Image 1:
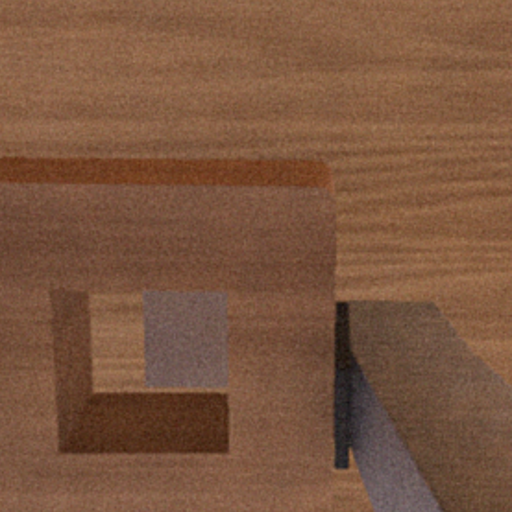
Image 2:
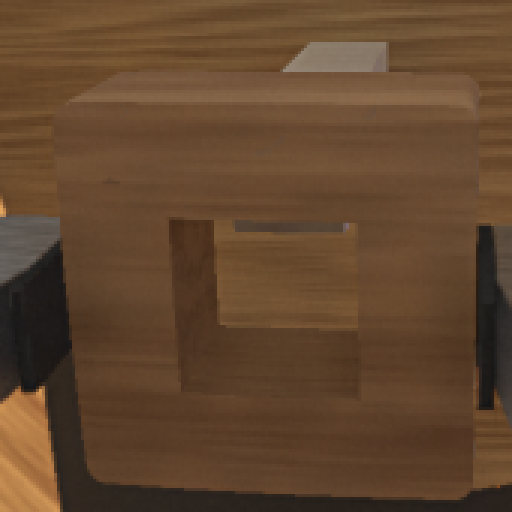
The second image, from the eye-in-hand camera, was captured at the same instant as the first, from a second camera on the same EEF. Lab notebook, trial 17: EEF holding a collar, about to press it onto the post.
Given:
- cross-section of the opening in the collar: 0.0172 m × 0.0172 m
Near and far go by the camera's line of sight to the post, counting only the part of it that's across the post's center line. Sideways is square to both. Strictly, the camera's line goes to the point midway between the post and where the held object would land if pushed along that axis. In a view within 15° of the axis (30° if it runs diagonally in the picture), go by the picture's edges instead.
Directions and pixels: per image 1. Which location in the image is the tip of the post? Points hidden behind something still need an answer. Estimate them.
(194,339)
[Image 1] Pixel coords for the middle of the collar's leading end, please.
(165,322)
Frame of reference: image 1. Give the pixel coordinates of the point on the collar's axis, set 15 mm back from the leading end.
(144,366)
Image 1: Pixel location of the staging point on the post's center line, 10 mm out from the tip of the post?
(184,367)
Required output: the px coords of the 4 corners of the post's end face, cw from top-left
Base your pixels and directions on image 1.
(142,290), (245,291), (246,387), (145,386)
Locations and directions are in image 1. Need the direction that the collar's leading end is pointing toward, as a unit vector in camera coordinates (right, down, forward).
[-0.02, -0.24, 0.97]
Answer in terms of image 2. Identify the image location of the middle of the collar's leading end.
(294,252)
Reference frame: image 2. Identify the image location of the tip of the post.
(287,178)
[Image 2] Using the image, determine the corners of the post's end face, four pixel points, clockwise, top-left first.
(230,121), (343,122), (345,233), (234,231)
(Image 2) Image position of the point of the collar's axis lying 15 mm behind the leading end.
(268,303)
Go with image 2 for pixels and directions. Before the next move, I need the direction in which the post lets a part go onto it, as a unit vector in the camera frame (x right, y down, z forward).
[-0.01, -0.25, 0.97]
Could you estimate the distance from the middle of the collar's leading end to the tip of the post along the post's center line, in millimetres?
10 mm
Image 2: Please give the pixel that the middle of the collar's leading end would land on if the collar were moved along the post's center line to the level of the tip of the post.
(307,225)
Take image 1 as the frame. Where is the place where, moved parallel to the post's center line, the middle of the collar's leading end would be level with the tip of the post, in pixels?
(177,298)
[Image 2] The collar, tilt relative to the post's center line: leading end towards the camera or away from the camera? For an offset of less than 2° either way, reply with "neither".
neither
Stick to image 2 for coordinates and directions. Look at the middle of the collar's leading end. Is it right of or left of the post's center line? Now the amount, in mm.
Right, 4 mm
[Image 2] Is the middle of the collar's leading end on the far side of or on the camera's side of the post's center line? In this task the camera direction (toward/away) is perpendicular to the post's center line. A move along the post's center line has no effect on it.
Far side
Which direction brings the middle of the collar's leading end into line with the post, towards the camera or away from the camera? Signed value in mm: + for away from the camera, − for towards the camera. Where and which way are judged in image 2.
-4
